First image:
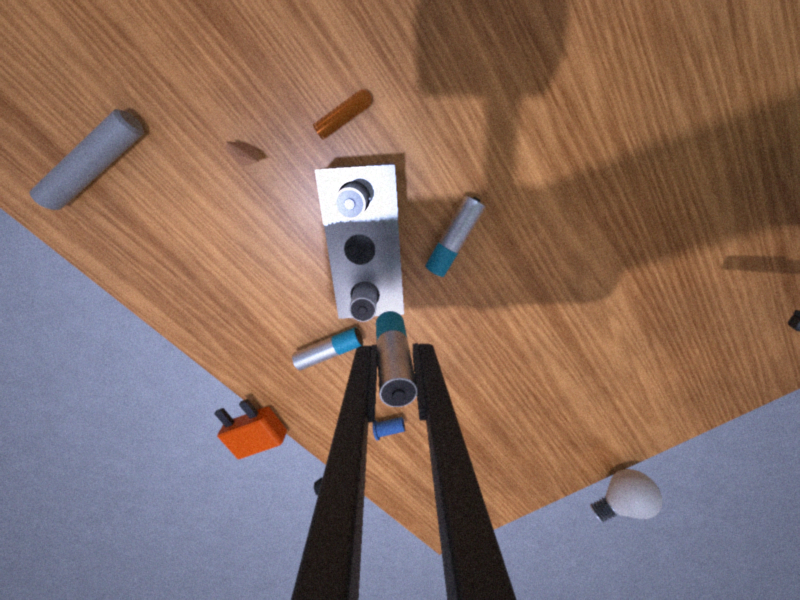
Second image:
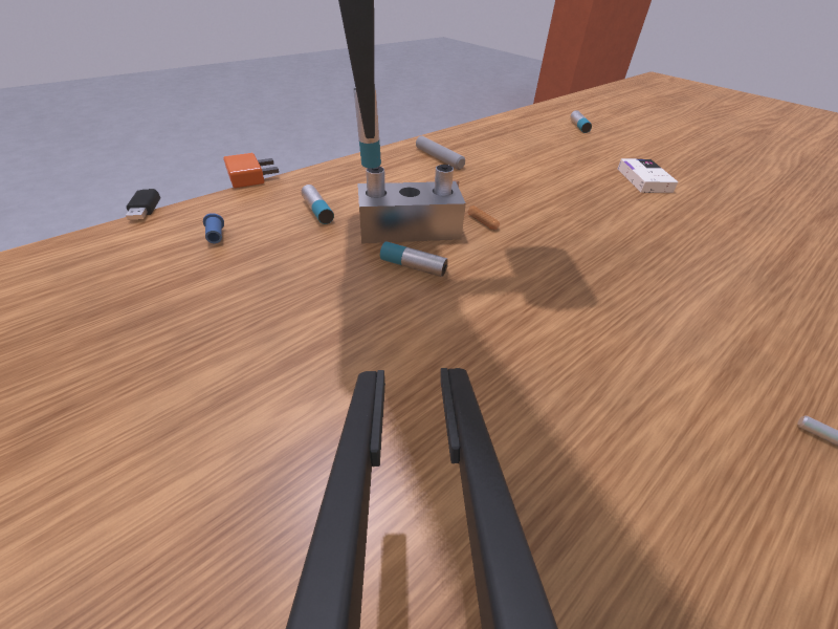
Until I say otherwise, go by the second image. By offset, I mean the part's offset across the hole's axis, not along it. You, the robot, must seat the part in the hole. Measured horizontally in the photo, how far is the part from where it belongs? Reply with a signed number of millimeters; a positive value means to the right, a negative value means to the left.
-29 mm
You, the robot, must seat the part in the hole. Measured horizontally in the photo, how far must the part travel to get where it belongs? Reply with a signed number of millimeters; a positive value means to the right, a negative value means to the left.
+29 mm
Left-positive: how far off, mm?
29 mm
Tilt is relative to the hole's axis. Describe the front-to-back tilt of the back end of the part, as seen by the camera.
Leaning toward the camera
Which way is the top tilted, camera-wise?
Toward the camera.
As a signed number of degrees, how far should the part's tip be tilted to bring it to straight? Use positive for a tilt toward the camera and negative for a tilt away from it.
+4°
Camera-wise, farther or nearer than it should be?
Nearer
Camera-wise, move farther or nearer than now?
Farther
